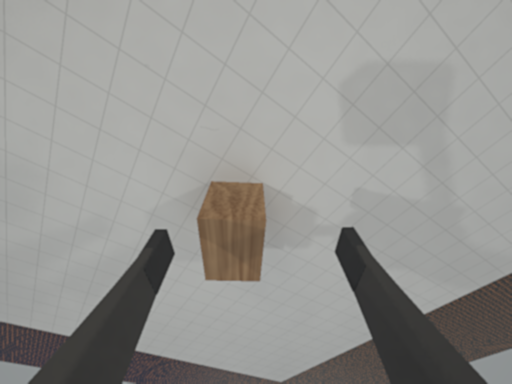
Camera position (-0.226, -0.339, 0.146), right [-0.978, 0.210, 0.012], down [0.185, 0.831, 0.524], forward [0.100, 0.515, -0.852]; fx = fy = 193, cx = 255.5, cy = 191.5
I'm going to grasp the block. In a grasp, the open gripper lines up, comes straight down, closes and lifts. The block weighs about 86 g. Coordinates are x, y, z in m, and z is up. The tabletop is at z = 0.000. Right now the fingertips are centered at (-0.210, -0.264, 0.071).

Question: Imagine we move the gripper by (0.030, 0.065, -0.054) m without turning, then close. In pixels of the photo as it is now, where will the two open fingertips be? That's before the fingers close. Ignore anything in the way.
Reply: (191, 251) and (284, 250)

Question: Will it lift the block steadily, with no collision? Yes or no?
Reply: Yes

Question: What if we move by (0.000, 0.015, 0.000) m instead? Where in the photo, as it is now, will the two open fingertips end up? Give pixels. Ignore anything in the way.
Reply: (182, 259) and (337, 257)

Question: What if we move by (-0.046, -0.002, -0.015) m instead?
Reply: (254, 207) and (408, 205)

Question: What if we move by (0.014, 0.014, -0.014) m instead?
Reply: (169, 243) and (307, 242)
